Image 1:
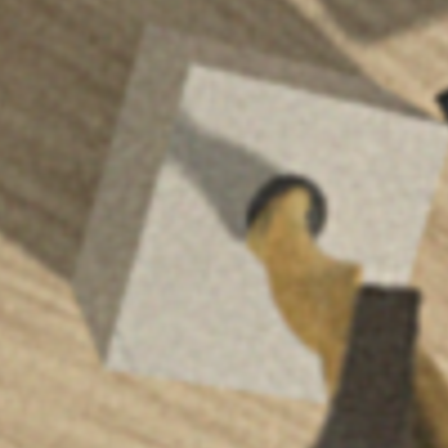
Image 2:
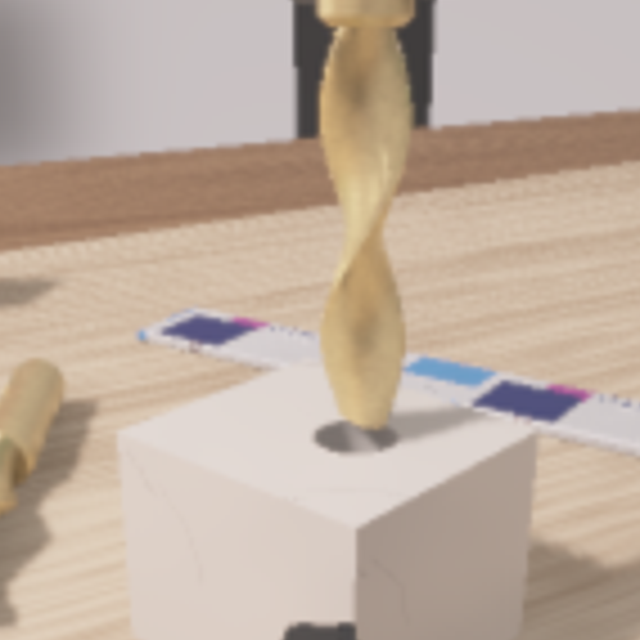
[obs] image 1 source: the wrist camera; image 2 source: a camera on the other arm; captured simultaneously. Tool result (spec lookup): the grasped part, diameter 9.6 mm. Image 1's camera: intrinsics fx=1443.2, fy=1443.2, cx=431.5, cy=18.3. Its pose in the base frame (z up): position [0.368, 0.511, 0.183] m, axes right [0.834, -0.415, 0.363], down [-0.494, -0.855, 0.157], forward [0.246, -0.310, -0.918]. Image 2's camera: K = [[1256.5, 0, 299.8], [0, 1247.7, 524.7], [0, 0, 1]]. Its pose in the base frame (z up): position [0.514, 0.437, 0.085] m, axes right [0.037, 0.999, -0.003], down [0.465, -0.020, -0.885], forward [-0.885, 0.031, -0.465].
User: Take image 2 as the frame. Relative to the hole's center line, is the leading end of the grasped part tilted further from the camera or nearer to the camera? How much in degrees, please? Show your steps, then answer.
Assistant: If it were straight, the grasped part would be seen about 67° from end-on
It's seen about 71° from end-on
Its rear end leans 71 - 67 = 4° further from the camera, so its leading end points nearer to the camera
Answer: Nearer, 4°

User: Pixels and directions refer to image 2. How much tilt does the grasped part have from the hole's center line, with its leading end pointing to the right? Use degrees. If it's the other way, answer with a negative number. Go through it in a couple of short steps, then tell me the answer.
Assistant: Leading end at [361, 415]
30 mm back along its center line: [365, 142]
If it were straight, that would be at [367, 145]
The difference has a component of 2.5 px to the left
At about 9.74 px/mm, that's 2.5 / 9.74 = 0.3 mm
Its rear end leans asin(0.3 / 30) = 1° that way, so its leading end points to the right
Answer: 1

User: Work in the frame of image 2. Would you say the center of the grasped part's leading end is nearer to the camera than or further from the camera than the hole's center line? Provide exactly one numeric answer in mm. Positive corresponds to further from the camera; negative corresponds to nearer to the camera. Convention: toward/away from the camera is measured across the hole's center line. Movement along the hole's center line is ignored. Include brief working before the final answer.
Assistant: Image 2: leading end at [361, 415], hole at [355, 436]
Image 1: leading end at [277, 221], hole at [287, 214]
Let g be the gap along the axis, d the offset away from image 2's camera, and s the offset to the right in image 2
s ≈ 0.6 mm
In image 2 it looks 2.4 mm out along the axis: 0.92 g + 0.4 d = 2.4
In image 1 it looks -1.3 mm across the axis (right is positive): -0.95 d + 0.32 s = -1.3
Solving: g = 1.9 mm, d = 1.6 mm
Answer: 1.6
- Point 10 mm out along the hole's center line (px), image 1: [312, 240]
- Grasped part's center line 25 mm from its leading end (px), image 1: [330, 304]
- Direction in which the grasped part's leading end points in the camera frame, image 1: [-0.31, -0.19, 0.93]
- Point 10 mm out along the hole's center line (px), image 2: [357, 353]
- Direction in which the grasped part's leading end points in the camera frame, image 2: [0.01, 0.91, 0.40]
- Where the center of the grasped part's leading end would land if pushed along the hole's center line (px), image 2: [361, 431]
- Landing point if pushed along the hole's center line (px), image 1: [272, 216]
